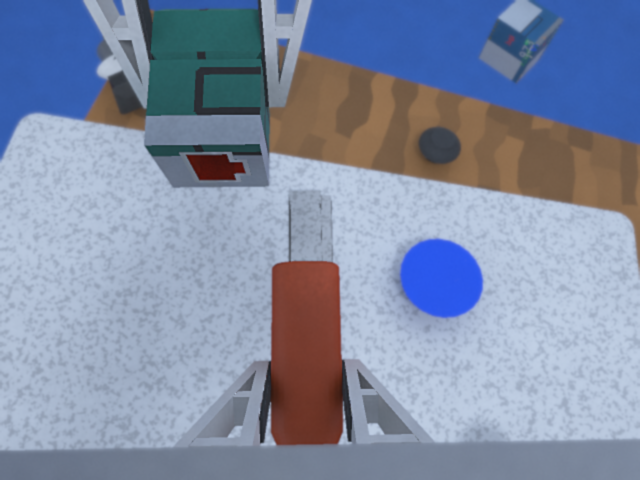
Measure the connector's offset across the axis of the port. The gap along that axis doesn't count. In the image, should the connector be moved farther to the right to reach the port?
No
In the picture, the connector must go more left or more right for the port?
More left
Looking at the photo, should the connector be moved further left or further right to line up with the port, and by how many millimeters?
Further left, 18.1 mm
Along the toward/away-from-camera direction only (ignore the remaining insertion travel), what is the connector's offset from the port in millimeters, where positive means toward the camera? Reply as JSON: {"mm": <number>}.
{"mm": -15.2}
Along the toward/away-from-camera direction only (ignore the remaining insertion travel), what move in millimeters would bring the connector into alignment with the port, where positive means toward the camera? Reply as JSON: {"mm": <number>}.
{"mm": 15.2}
